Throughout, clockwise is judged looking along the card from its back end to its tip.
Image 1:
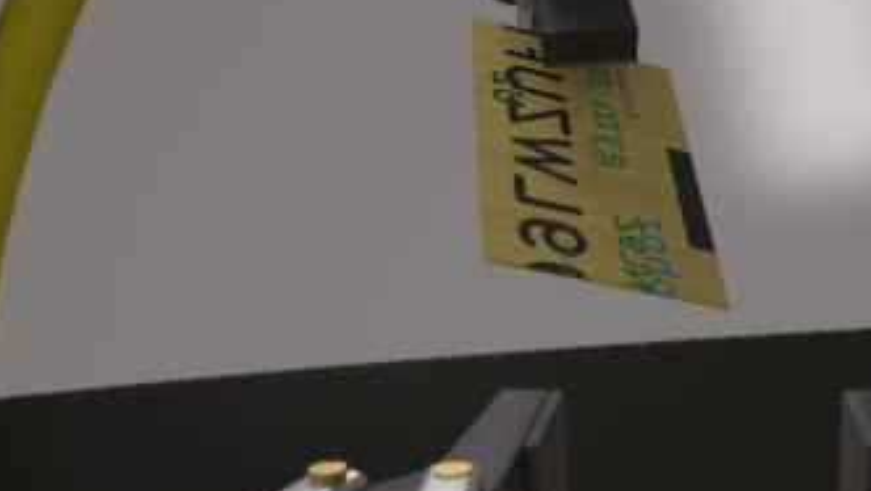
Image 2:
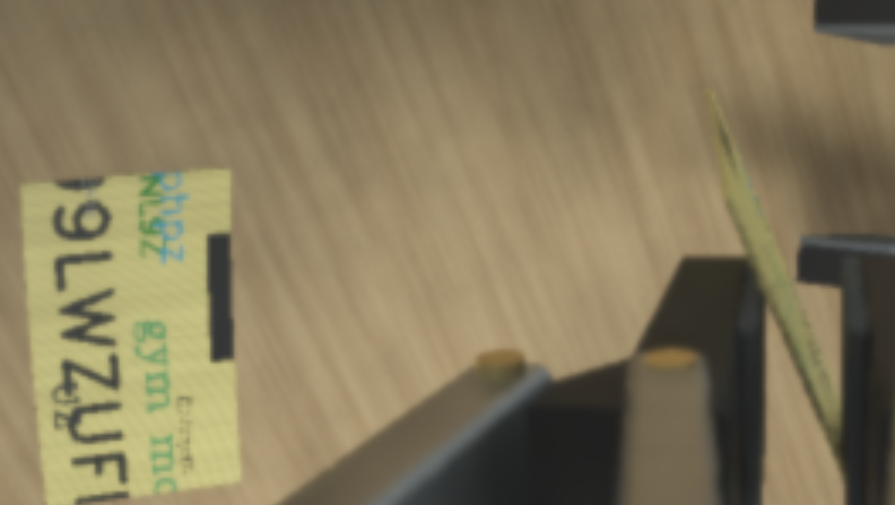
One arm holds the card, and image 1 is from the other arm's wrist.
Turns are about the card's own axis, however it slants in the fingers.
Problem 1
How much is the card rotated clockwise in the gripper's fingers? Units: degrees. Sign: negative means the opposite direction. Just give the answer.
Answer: -22
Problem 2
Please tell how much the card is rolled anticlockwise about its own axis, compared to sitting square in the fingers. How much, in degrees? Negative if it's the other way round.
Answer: +22
